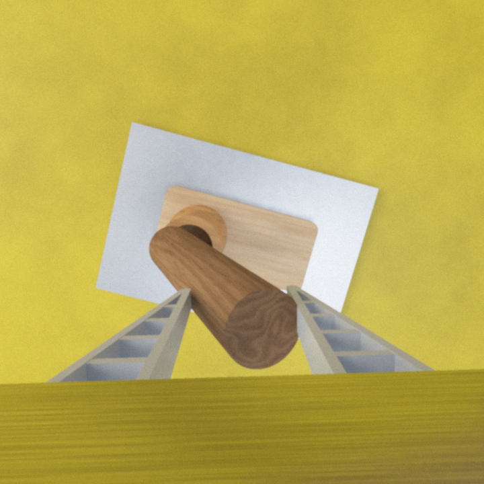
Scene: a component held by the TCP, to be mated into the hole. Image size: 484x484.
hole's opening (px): (189,247)
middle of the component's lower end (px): (171,248)
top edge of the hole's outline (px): (188,224)
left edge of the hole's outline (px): (166,247)
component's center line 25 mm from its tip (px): (185,260)
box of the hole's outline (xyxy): [166, 224, 212, 270]
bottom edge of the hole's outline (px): (189,270)
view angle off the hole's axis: 11°
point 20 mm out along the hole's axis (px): (184,255)
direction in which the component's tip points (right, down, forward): [-0.37, -0.18, 0.91]
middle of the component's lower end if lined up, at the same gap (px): (188,249)
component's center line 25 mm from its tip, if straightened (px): (162,258)
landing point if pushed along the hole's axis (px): (173,246)
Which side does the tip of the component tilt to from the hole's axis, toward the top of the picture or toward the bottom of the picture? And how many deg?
2° up
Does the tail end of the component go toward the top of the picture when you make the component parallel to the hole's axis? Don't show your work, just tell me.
yes
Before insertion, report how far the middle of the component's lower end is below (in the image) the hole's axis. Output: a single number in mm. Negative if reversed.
-0.7
